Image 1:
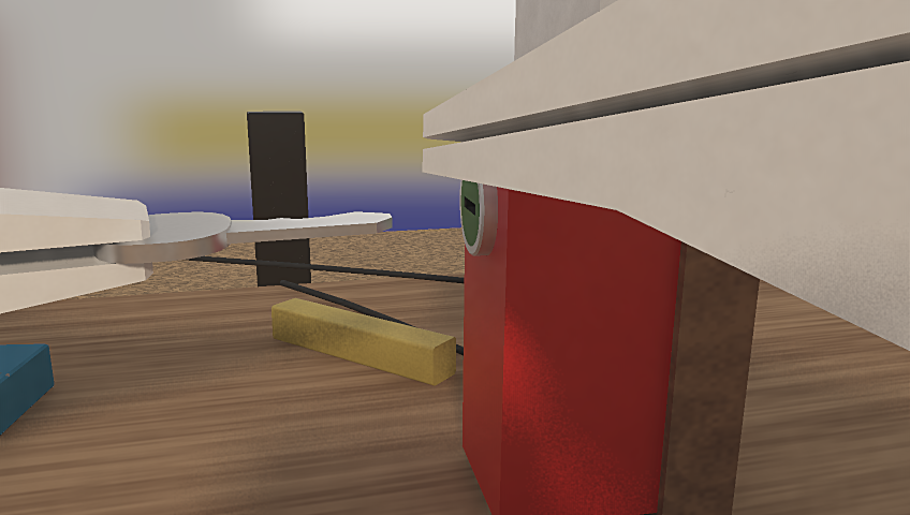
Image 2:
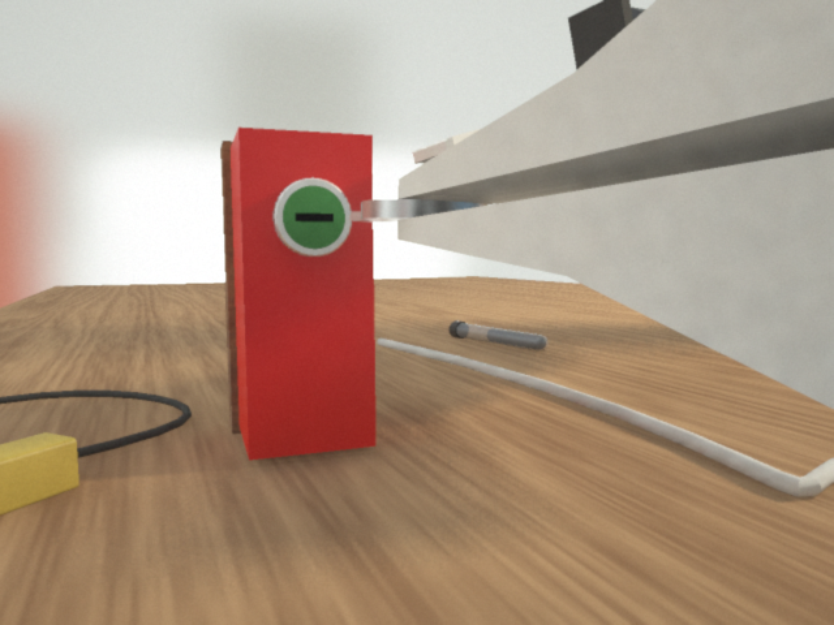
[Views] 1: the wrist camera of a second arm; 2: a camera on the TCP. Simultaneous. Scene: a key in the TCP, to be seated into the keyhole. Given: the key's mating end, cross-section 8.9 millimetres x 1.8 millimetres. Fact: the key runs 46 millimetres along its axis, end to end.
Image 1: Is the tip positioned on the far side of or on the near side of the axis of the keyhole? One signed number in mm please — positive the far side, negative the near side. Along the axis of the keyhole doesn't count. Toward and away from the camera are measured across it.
-7
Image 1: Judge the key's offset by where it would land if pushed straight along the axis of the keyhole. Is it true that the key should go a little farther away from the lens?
Yes
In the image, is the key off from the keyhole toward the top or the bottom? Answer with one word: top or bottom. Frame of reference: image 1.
bottom
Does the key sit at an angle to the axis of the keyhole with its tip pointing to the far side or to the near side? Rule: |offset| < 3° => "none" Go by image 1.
none
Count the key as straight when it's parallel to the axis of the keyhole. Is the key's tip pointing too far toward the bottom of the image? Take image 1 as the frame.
No
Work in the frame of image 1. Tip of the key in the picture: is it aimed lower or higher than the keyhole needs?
higher
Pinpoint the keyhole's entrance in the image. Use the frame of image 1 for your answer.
[469, 205]
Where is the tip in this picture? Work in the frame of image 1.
[390, 220]
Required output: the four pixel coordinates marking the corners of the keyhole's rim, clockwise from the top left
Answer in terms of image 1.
[464, 196], [475, 204], [475, 215], [464, 206]
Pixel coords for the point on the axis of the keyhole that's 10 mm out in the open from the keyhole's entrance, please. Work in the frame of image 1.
[415, 207]
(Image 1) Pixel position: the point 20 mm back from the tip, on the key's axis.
[269, 228]
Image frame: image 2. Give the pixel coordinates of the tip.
[362, 217]
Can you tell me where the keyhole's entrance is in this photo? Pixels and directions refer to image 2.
[314, 217]
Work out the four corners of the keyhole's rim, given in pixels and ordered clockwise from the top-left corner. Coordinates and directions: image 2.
[294, 212], [333, 213], [333, 222], [295, 221]
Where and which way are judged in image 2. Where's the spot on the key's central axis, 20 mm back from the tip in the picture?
[393, 215]
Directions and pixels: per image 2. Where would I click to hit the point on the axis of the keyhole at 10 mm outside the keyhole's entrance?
[322, 215]
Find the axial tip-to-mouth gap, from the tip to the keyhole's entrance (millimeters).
15
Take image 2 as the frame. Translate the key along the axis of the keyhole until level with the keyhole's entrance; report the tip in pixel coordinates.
[346, 221]
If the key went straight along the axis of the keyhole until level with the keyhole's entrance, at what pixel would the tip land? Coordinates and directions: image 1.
[479, 217]
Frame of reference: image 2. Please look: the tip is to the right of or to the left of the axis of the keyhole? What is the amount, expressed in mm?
8 mm right
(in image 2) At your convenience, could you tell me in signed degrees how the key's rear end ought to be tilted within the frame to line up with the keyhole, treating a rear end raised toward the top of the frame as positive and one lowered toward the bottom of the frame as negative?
+2°
